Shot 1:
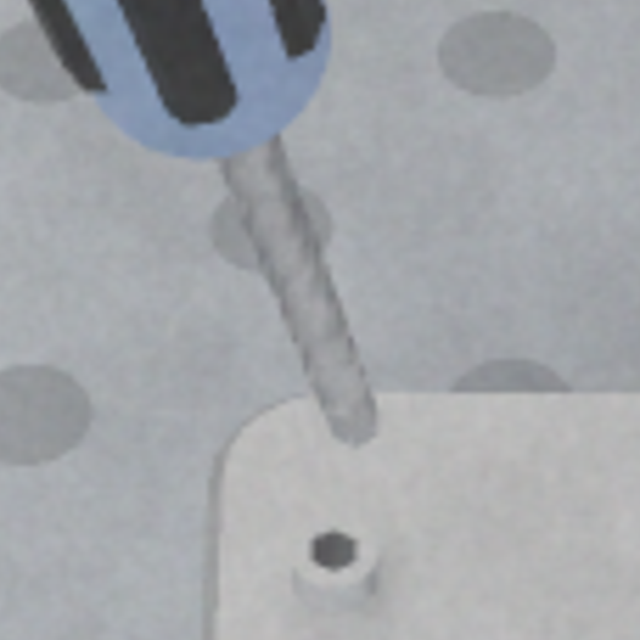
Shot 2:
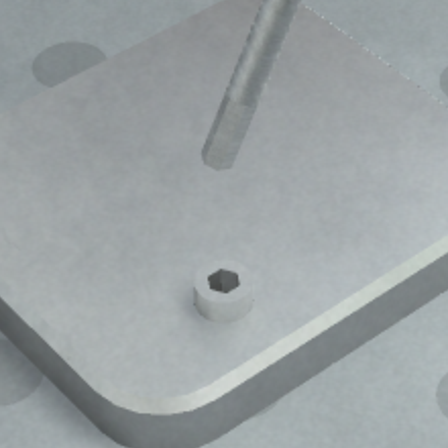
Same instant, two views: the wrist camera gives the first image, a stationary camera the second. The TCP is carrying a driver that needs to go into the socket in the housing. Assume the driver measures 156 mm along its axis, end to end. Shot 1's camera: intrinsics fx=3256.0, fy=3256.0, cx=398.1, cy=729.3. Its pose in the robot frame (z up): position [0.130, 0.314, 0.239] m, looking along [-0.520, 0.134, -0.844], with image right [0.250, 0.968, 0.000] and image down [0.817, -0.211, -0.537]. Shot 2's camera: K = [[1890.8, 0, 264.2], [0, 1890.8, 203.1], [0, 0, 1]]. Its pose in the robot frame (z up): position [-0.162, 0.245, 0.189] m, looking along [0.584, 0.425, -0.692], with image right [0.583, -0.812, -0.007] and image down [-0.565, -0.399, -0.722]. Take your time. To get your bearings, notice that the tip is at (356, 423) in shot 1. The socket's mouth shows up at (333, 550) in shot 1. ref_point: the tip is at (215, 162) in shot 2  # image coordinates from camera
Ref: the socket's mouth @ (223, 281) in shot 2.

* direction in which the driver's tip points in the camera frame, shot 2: [-0.34, 0.78, 0.52]
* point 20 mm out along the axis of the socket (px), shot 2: (220, 167)
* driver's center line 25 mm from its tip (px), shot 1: (319, 330)
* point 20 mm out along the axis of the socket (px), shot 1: (329, 404)
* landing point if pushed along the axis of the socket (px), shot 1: (358, 559)
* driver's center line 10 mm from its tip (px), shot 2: (242, 96)
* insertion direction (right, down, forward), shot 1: [0.00, 0.54, 0.84]
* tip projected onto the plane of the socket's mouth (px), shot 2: (219, 268)
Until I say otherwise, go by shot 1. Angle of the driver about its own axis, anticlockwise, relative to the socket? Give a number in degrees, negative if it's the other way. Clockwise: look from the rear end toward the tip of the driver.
0
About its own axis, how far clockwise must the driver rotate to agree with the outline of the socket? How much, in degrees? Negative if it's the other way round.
0
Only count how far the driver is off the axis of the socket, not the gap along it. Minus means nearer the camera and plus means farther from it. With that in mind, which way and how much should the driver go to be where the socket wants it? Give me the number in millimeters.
+1 mm
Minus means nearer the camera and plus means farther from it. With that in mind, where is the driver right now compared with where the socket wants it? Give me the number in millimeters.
-1 mm
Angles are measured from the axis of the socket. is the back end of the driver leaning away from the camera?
no
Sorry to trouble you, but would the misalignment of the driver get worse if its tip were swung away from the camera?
Yes
